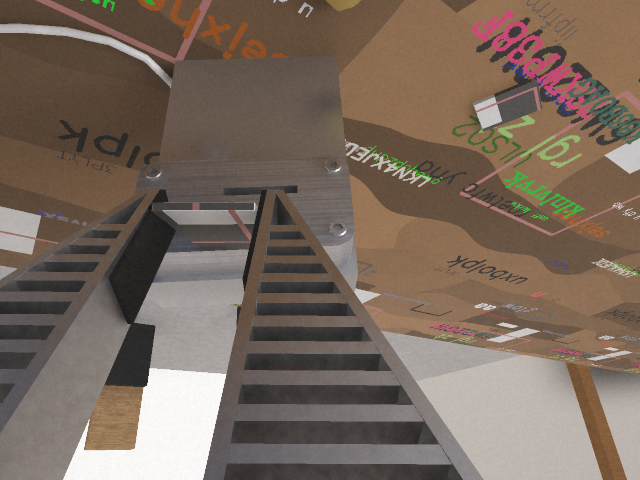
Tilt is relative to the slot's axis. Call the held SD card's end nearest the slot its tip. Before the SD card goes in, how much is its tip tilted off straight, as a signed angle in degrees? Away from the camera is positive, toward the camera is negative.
+14°

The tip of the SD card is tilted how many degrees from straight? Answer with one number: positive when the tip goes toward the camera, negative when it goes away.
-14°

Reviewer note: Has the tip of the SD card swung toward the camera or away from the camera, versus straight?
The tip has swung 14° away from the camera.

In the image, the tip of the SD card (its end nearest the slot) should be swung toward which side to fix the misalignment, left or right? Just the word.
left

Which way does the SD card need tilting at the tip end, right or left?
Left

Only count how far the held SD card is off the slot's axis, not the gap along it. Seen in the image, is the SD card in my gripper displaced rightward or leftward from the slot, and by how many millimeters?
Leftward, 12 mm

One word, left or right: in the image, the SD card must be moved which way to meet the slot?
right

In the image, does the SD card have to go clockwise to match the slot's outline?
No.

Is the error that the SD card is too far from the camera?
No
